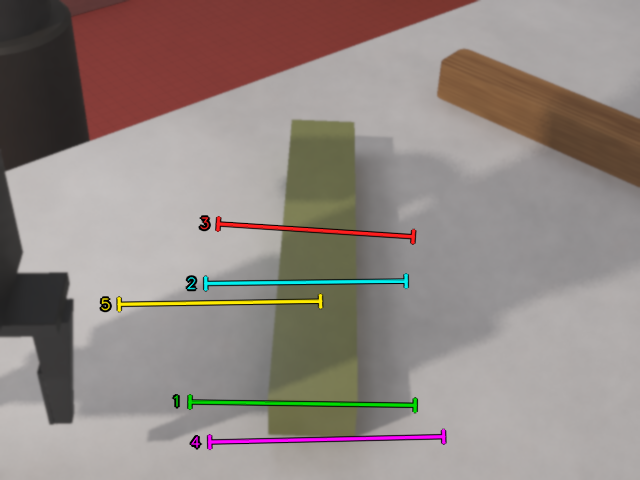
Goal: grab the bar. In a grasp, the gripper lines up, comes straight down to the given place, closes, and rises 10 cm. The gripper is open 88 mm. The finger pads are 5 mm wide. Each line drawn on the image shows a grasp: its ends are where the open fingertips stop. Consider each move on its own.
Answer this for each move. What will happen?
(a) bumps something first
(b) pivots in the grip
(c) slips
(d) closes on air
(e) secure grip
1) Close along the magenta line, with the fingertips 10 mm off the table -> d
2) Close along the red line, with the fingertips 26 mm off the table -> d
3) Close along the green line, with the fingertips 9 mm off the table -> e
